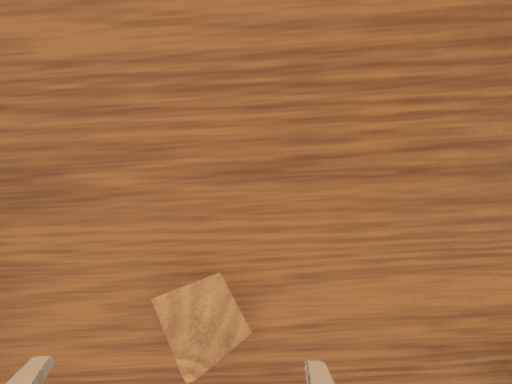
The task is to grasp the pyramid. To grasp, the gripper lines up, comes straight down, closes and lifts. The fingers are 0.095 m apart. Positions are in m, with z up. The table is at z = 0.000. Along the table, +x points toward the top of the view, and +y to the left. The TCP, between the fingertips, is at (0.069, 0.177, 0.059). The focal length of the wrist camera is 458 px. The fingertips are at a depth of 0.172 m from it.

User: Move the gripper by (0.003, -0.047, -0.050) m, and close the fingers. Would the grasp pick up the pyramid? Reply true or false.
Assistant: false

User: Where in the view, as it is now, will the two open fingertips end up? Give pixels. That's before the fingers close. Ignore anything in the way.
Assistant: (194, 283) and (395, 286)

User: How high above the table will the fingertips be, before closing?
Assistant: 0.010 m

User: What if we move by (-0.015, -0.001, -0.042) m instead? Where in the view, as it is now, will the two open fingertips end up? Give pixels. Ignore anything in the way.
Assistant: (99, 325) and (299, 328)
